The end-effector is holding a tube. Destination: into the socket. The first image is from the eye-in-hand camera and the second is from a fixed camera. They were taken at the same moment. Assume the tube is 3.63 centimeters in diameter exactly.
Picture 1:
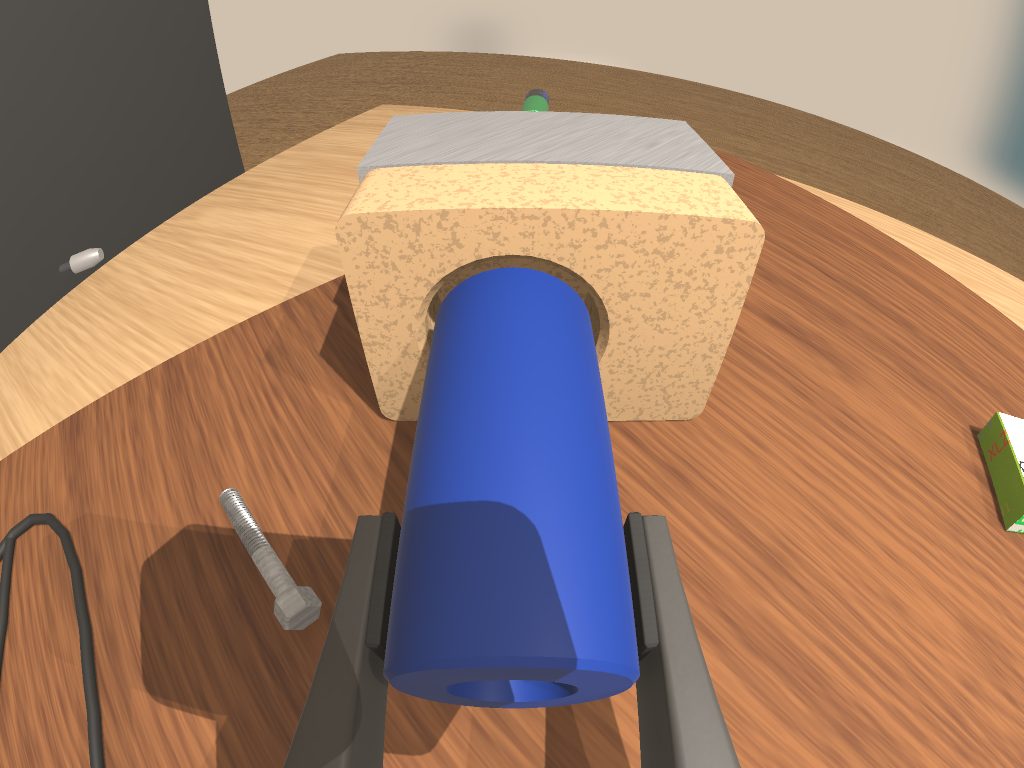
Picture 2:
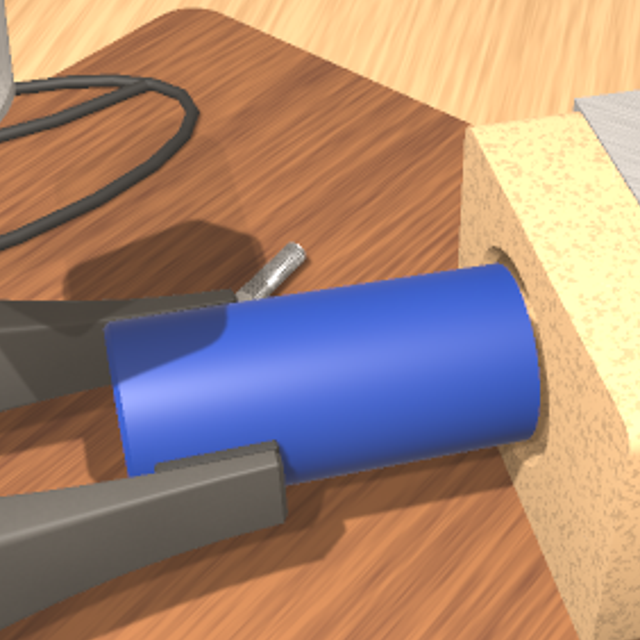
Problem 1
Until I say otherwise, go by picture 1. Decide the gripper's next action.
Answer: It's lined up and straight, so slide it straight in.
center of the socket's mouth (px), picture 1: (512, 337)
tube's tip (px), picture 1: (513, 333)
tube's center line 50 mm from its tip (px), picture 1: (512, 528)
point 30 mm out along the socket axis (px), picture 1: (512, 440)
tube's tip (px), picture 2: (509, 352)
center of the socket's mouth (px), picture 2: (510, 357)
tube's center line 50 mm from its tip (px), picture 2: (264, 393)
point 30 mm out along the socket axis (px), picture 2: (368, 383)
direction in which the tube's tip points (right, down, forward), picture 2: [0.95, -0.17, 0.26]
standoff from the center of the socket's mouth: 0.0004 m
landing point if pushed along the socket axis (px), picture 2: (511, 351)
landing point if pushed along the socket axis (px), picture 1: (513, 332)

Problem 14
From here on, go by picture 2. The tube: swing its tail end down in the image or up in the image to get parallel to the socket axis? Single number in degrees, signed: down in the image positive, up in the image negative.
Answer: 1

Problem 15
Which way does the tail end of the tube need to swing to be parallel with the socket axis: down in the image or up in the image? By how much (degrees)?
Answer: down, 1 deg
